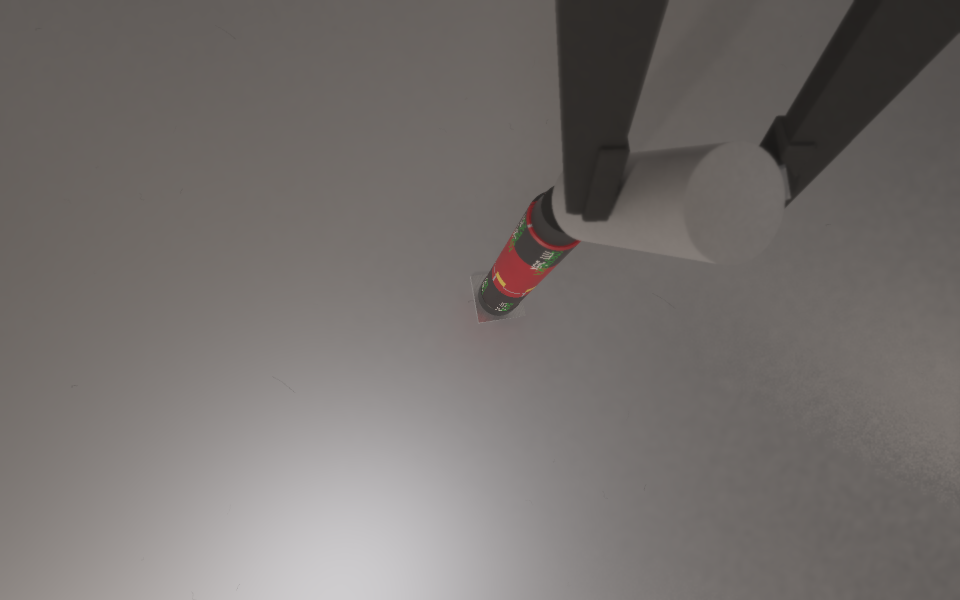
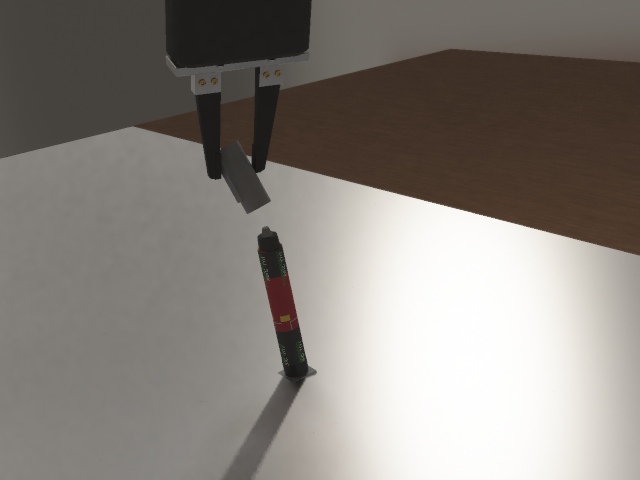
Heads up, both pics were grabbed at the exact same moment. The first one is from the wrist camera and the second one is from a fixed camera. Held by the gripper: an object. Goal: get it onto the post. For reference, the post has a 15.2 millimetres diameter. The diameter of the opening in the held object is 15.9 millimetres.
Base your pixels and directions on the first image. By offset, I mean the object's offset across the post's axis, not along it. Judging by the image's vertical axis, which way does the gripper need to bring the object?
Up

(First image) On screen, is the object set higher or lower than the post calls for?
lower

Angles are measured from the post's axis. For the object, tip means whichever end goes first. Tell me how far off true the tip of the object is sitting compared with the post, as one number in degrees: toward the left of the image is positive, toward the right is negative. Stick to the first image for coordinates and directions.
10.9°

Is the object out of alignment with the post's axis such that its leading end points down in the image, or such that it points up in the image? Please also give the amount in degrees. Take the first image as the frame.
21.1° up

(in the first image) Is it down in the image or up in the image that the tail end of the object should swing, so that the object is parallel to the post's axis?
Up
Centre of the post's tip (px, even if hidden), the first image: (573, 200)
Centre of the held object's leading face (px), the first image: (589, 199)
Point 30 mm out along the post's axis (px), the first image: (615, 145)
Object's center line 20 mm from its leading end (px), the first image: (638, 201)
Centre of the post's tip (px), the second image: (265, 227)
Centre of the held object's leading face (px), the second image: (259, 207)
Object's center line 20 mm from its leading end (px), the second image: (244, 181)
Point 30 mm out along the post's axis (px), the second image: (256, 186)
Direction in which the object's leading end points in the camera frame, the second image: [0.48, 0.87, 0.09]
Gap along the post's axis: 13.2 mm
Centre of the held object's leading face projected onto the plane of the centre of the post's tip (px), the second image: (263, 225)
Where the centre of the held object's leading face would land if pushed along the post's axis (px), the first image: (572, 219)
